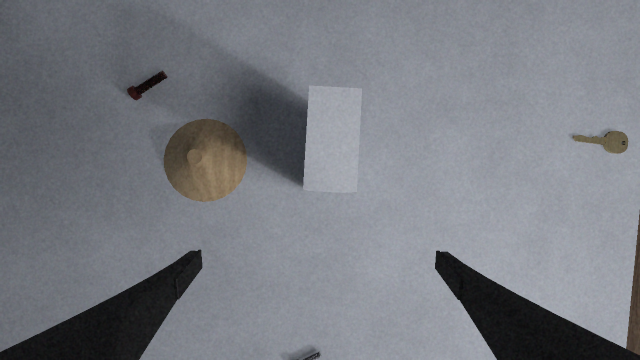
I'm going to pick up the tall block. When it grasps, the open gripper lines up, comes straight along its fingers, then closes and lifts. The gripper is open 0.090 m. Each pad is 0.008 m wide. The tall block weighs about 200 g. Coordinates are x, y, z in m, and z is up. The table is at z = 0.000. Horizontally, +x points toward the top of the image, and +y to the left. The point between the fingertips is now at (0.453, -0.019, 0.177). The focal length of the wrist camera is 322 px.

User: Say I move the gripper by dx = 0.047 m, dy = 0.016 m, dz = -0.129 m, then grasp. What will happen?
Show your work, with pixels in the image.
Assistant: Open fingertips: (241, 166) and (355, 167)
Their height above the table: 0.047 m
Way in: clear.
The fingers overlap it by 0.062 m from their tips.
Width at the pads: 0.037 m
Once gripped, the pads press on it about 15° from head-on.
Weight: about 200 g
Center of mass: (329, 150)
The pads can hold that.
Answer: It's held firmly, and lifts cleanly.
